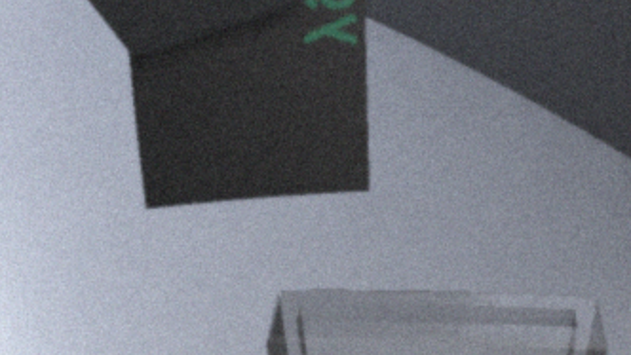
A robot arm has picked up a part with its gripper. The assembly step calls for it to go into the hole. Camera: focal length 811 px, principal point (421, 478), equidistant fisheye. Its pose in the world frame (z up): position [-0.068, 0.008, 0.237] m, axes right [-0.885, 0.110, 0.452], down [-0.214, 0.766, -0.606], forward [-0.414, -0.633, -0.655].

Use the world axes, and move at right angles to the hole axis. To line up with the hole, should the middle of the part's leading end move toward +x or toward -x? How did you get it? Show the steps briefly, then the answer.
Move to the right ≈ 16.4 mm, along [-0.89, -0.01, 0.45]
Move further from the camera ≈ -21.6 mm, along [0.01, -1.00, 0.00]
x: 16.4 × -0.89 + -21.6 × 0.01 = -14.8 mm
Answer: -x
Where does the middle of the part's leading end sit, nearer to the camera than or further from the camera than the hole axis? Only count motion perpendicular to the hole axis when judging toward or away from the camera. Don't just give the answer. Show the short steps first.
Leading end at (257, 196), hole at (437, 313)
Gap along the axis ≈ 0.8 mm
Pushed straight in, it lands at (258, 203)
Its miss has a component of 123.9 px further from the camera
Scale that way ≈ 5.73 px/mm
Offset = 123.9 / 5.73 = 21.6 mm
Answer: further
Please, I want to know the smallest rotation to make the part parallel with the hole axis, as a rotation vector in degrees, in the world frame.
[-14, 1, 7]
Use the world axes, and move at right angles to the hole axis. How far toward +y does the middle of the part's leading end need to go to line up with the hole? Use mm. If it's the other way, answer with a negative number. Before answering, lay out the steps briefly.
Move to the right ≈ 16.4 mm, along [-0.89, -0.01, 0.45]
Move further from the camera ≈ -21.6 mm, along [0.01, -1.00, 0.00]
y: 16.4 × -0.01 + -21.6 × -1.0 = 21.4 mm
Answer: +21.4
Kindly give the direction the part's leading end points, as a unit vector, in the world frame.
[-0.41, 0.28, -0.87]
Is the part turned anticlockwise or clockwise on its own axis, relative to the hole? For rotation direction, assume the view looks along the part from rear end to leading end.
anticlockwise
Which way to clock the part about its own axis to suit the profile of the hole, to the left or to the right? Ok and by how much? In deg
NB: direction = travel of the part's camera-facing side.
left, 9°
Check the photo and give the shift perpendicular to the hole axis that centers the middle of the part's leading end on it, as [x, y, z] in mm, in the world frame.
[-14.8, 21.4, 7.5]
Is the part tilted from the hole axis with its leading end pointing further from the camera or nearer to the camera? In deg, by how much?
nearer, 16°
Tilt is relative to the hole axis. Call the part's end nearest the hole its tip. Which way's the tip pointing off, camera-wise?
Toward the camera.
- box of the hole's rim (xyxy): [296, 303, 577, 327]
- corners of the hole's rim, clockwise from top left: (300, 303), (574, 309), (577, 327), (296, 321)
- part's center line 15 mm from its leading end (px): (247, 58)
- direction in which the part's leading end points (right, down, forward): [0.00, 0.83, 0.56]
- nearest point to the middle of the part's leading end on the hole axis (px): (437, 306)
